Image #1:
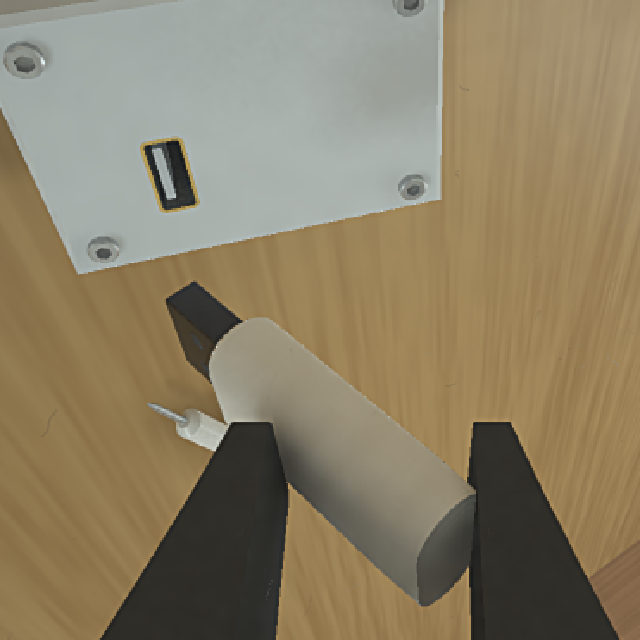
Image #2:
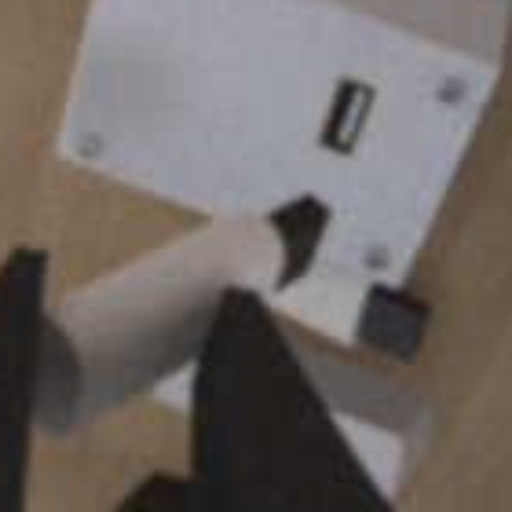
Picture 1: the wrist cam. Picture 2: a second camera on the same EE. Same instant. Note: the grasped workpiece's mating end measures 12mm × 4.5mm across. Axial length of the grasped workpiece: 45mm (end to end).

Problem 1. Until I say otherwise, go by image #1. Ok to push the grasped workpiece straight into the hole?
No. Tilt the grasped workpiece's back end 28° left and 6° away from the camera, pivoting on its tip. Shift the grasped workpiece 0.6 mm right. Then guide it straight in.
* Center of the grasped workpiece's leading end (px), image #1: [190, 321]
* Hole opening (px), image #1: [170, 176]
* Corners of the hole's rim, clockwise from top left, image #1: [142, 145], [178, 138], [197, 204], [163, 211]
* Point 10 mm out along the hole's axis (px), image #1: [178, 220]
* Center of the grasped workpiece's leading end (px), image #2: [308, 233]
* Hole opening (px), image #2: [345, 117]
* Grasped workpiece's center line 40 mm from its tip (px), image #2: [83, 358]
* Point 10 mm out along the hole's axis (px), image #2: [333, 151]
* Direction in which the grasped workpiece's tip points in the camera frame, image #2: [0.70, -0.35, 0.62]
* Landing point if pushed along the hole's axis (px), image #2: [348, 121]
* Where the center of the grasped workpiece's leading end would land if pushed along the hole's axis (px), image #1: [166, 174]
